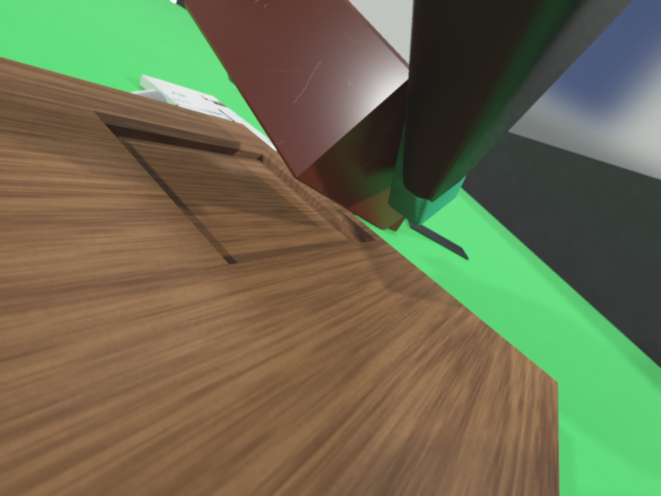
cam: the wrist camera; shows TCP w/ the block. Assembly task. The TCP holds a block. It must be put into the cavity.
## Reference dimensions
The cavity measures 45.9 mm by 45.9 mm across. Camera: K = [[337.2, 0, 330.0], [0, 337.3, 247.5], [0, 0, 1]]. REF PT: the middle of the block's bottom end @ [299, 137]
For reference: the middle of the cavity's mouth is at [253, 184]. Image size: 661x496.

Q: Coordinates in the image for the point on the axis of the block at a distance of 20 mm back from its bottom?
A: [371, 70]
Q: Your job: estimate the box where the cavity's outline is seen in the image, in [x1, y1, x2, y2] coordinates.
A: [104, 115, 369, 256]
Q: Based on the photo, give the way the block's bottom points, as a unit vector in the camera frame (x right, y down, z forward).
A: [-0.76, 0.59, 0.27]
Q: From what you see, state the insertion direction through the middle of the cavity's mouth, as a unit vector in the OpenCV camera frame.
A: [-0.48, 0.78, 0.41]
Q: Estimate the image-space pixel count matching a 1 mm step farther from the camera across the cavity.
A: 1.5
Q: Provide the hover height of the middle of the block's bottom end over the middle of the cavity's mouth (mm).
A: 14.8 mm
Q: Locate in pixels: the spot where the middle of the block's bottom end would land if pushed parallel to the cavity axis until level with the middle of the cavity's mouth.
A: [271, 194]
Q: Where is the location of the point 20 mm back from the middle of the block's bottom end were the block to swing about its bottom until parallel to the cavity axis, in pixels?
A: [344, 43]
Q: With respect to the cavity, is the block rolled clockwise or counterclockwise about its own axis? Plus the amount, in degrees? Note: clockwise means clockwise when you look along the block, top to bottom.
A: Clockwise, 3 degrees
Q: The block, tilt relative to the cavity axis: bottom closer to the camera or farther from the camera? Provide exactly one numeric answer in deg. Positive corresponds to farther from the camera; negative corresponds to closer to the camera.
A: -1
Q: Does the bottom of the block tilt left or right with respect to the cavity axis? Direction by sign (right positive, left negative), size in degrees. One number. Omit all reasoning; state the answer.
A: -21
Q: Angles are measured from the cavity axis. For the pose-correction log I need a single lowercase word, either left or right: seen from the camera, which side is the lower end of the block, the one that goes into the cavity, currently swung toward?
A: left
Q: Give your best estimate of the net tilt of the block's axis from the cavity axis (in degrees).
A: 21 degrees
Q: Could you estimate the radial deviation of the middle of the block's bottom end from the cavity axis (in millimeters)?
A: 4.7 mm
